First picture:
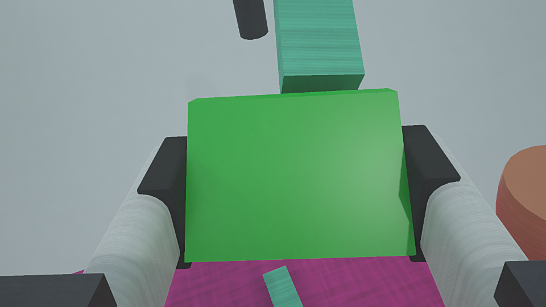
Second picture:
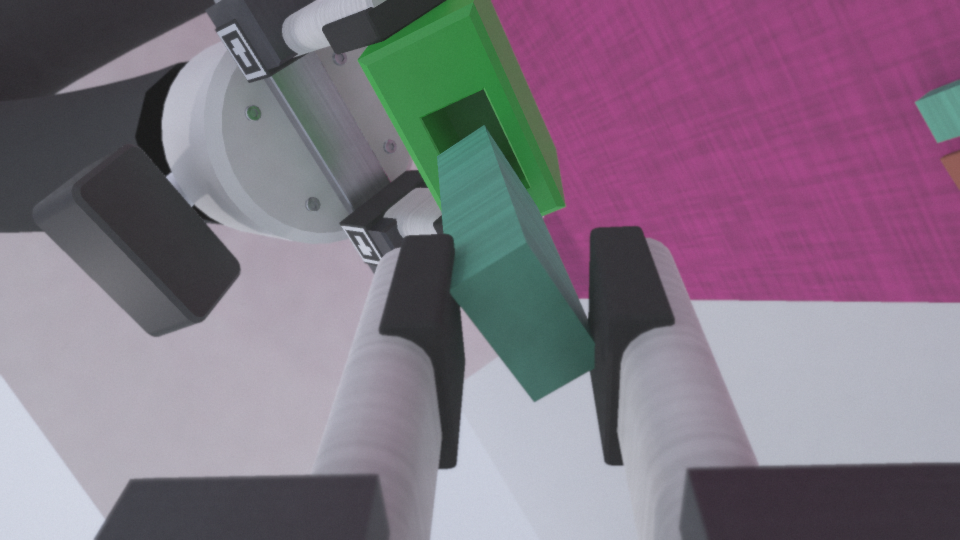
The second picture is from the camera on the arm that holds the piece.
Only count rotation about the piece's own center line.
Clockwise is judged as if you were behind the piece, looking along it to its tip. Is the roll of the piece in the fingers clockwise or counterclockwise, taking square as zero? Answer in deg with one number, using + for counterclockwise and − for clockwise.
29

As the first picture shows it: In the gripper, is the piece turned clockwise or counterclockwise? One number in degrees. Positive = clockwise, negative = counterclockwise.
29
